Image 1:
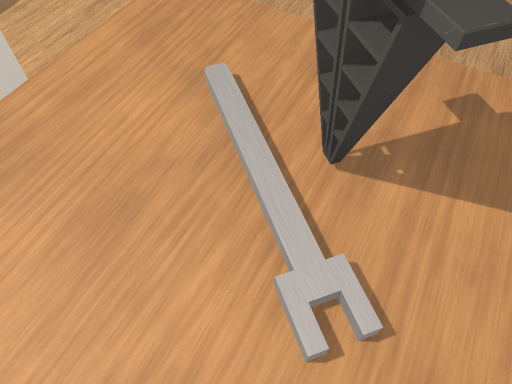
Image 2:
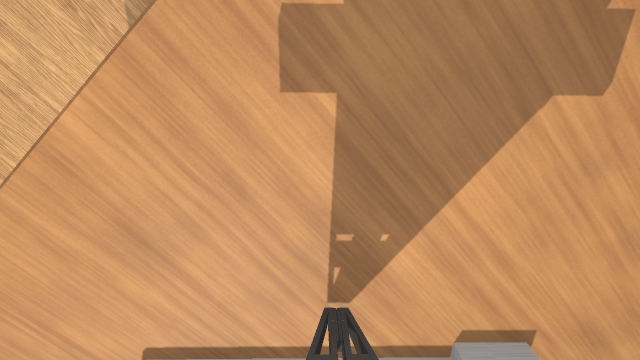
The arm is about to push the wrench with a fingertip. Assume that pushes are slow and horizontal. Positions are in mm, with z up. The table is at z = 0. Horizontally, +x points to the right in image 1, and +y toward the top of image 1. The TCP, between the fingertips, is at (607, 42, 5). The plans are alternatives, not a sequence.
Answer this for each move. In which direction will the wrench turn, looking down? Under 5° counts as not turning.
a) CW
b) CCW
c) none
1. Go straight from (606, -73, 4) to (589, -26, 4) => c
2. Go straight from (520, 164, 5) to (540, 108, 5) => c
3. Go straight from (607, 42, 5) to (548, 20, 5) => b
